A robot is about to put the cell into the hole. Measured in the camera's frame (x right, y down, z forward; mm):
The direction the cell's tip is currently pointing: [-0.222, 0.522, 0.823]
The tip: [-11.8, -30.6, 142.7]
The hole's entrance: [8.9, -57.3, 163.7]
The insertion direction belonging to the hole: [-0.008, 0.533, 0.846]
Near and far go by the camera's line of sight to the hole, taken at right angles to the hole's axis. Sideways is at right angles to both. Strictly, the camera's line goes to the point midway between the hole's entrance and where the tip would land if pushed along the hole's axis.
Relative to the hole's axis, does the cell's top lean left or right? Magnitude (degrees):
right, 12 degrees
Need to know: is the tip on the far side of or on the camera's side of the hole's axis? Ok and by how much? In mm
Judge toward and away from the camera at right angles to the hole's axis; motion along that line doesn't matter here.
camera's side, 33.7 mm
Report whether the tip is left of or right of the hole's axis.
left
